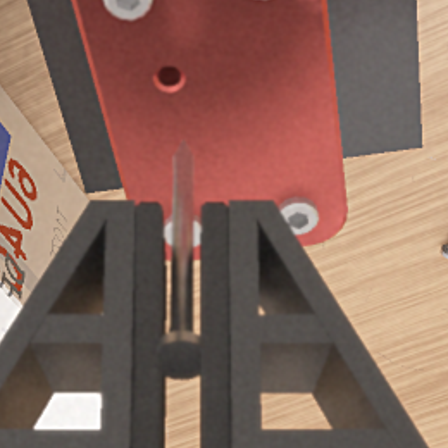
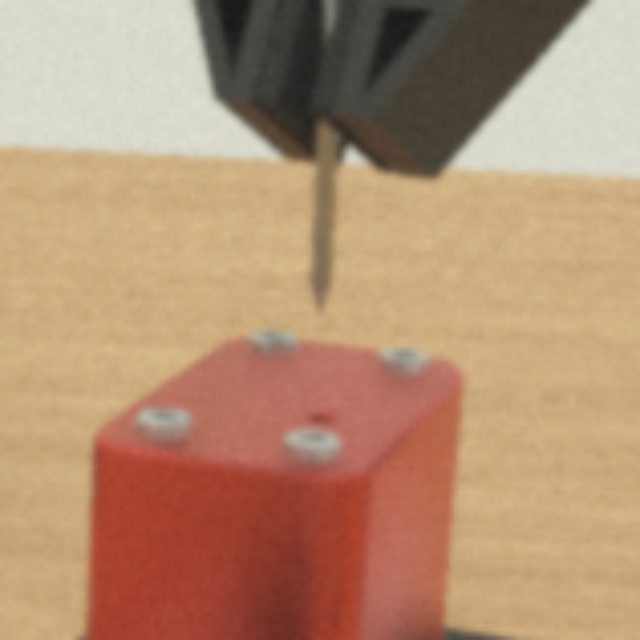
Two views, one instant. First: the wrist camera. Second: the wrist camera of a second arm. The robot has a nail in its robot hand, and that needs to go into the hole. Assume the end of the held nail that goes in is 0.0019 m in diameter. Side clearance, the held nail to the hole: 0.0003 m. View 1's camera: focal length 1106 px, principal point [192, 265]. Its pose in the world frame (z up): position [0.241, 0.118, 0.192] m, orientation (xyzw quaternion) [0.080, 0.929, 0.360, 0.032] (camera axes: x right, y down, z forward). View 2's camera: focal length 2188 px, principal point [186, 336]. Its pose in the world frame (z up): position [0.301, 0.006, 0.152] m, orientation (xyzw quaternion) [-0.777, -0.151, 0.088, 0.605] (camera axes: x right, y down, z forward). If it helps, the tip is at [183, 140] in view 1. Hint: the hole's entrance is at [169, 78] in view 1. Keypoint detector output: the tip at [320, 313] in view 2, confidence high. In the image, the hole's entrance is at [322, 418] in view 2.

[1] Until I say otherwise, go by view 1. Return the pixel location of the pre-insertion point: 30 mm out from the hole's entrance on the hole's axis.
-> [162, 288]
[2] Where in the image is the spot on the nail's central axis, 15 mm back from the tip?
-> [182, 241]
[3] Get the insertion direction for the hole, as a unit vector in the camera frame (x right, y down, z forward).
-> [0.00, -0.67, 0.74]
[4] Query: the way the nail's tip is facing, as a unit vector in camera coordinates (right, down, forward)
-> [0.00, -0.64, 0.77]
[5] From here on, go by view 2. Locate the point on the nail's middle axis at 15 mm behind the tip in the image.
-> [327, 137]
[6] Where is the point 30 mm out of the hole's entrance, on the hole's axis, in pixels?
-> [345, 61]
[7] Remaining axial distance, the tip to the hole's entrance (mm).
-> 8.6 mm
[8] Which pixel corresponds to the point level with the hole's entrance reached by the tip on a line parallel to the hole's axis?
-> [313, 411]
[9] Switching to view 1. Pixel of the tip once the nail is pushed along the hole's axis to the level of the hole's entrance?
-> [184, 90]
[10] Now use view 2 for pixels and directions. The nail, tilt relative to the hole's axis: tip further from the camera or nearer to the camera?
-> further
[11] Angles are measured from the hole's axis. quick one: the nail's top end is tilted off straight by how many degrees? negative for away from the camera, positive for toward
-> +2.2°
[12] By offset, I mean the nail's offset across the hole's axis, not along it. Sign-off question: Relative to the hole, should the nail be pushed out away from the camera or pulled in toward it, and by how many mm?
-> In toward the camera, 1.8 mm
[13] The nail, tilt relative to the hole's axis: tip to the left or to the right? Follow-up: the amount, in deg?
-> 1.1° right
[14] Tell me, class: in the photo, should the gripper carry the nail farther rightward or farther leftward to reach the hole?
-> It should carry it farther rightward.
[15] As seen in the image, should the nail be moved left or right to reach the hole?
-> Right
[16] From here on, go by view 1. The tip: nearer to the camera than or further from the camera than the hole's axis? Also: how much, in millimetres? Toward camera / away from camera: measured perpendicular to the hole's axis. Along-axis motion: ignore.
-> 1.3 mm further
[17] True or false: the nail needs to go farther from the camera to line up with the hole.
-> False
